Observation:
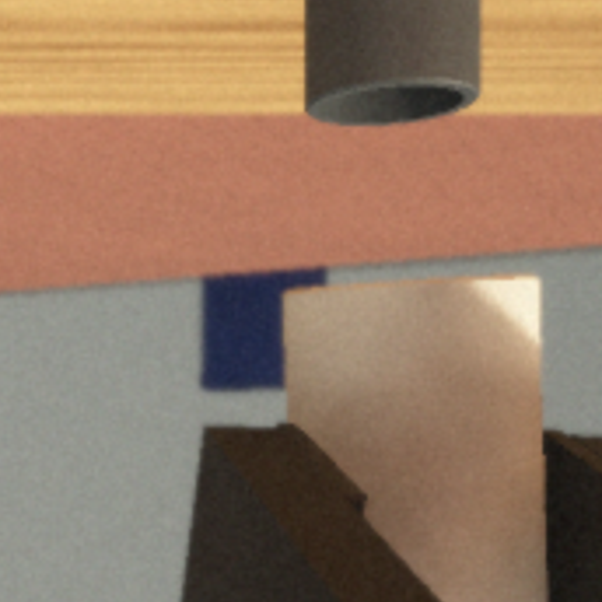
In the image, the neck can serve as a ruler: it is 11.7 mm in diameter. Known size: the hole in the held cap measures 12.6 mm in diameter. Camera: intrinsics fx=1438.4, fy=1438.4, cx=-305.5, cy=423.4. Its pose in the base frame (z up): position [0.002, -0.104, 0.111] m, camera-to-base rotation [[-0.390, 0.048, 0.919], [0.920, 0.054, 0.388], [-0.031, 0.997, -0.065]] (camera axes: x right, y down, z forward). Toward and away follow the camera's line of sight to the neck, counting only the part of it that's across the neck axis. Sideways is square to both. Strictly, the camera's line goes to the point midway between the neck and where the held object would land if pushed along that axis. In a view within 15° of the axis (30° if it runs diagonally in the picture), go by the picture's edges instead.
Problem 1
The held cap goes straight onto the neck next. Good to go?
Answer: Not yet. Tilt the held cap's tail end 7.5 degrees toward the viewer, pivoting on its leading end. Shift the held cap 1.0 mm to the left and 3.0 mm away from the viewer. Then slide it straight on.

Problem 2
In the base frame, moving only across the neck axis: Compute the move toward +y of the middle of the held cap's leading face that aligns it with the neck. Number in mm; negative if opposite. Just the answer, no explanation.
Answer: +1.6

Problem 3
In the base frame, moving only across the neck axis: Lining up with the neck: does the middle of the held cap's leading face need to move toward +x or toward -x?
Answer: +x

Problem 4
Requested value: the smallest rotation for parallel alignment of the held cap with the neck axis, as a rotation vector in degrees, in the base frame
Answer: [7, -4, 0]

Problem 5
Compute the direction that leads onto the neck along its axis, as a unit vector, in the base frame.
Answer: [0.00, 0.00, -1.00]
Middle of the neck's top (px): (390, 105)
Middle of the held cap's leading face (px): (405, 283)
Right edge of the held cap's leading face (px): (537, 275)
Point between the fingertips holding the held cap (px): (397, 531)
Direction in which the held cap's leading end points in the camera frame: [-0.05, -1.00, -0.04]
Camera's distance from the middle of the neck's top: 12.0 cm
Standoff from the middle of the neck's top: 13.8 mm
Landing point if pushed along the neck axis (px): (405, 92)
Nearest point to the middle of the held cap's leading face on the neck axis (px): (390, 290)
